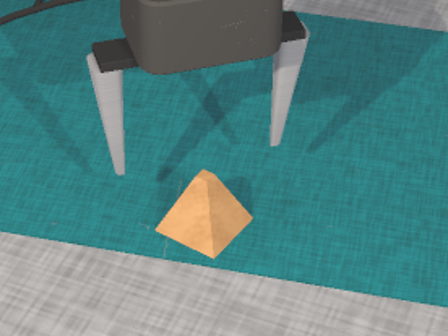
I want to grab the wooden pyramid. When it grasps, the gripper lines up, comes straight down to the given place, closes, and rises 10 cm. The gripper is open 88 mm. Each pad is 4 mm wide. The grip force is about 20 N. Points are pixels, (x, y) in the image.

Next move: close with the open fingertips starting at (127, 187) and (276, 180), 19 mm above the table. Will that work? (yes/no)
no
